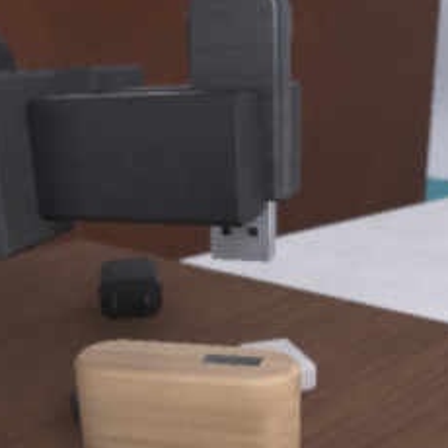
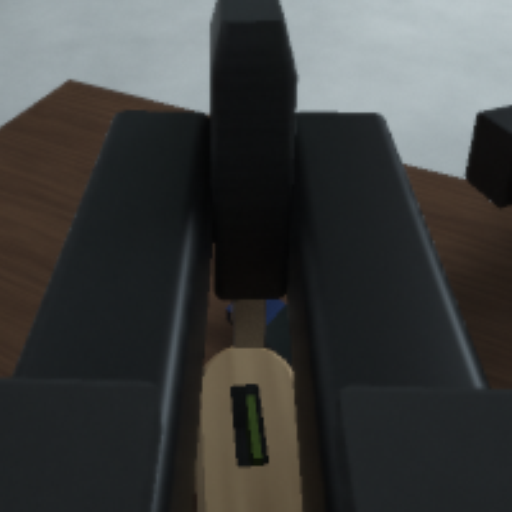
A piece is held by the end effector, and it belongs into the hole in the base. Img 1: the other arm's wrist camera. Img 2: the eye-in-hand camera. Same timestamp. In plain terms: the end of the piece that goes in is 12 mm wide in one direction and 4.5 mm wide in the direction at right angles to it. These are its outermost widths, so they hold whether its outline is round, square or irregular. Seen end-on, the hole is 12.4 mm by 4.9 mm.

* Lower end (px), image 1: (243, 257)
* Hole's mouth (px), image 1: (232, 360)
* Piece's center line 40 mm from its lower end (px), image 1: (239, 35)
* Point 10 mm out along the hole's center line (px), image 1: (230, 315)
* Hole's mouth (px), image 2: (248, 423)
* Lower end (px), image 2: (246, 311)
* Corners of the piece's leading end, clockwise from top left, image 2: (230, 279), (258, 278), (265, 348), (233, 349)
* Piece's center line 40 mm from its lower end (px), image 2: (249, 78)
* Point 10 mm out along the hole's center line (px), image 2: (248, 382)
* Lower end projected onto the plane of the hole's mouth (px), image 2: (246, 405)
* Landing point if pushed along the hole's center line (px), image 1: (245, 360)
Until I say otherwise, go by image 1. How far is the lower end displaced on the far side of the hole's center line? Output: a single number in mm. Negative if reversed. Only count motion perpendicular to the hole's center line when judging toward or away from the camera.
-0.7
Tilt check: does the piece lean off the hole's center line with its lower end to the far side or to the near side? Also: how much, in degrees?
Far side, 0.3°
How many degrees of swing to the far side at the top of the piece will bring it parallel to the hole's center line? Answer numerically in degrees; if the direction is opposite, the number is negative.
+0.3
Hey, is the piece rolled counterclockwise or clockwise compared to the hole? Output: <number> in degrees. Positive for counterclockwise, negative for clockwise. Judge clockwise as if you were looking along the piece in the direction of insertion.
-3.2
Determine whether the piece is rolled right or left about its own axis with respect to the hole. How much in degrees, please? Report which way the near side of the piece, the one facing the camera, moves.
Left, 3.2°
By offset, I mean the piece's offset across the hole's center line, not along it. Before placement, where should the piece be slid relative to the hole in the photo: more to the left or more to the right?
It should be slid more to the left.
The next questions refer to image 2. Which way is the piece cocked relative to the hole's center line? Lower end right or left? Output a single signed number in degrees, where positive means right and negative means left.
-0.2
